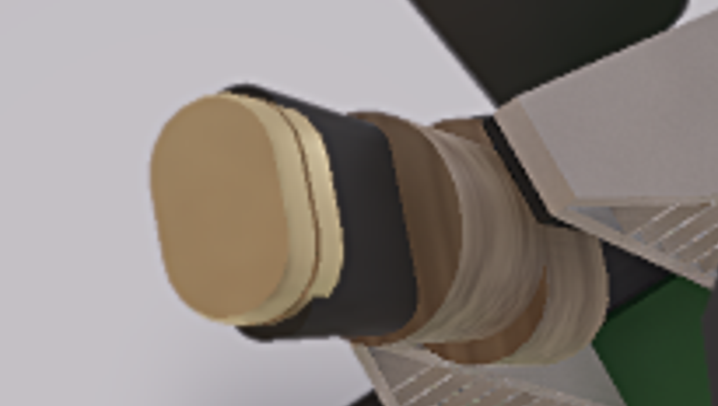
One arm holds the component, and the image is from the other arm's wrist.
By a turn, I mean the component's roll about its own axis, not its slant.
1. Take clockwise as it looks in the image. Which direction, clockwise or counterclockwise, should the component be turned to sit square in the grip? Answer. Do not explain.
Counterclockwise
